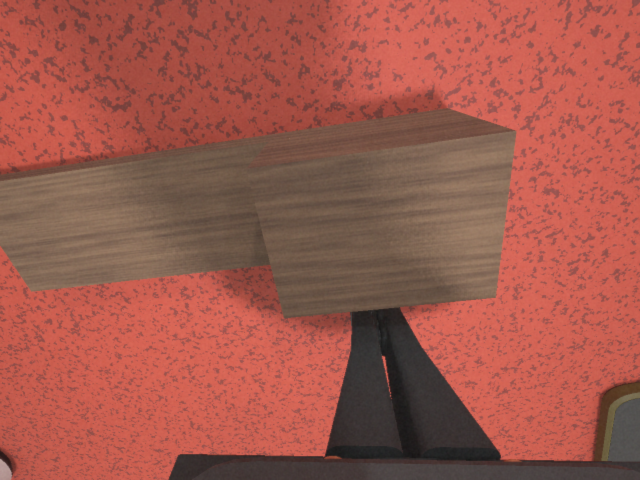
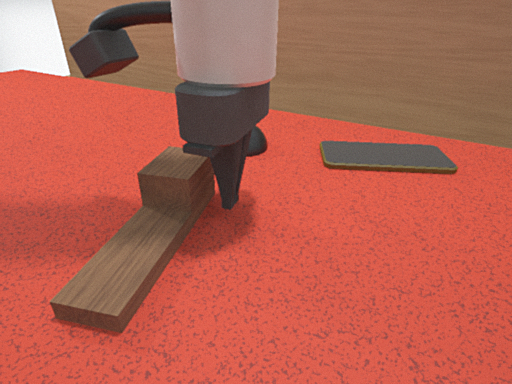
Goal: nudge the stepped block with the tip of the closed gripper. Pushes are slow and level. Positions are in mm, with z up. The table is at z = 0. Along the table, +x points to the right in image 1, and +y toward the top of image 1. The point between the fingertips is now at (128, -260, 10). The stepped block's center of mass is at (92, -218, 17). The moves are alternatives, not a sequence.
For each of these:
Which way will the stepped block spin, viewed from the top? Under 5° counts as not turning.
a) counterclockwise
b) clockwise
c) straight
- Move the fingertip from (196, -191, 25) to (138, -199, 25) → c
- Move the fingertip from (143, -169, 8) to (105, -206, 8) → b
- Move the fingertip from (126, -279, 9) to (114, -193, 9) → a
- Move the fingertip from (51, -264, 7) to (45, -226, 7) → b
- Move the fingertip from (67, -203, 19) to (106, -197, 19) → b
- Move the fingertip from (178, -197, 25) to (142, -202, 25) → c
